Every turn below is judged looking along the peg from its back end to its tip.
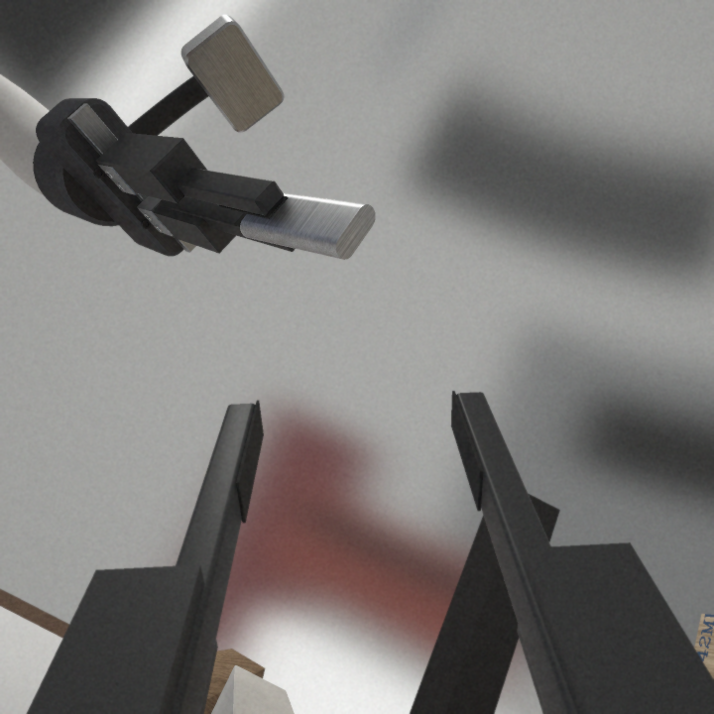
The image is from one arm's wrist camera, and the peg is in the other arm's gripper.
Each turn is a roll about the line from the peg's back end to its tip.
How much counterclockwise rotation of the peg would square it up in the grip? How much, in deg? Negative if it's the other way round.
5
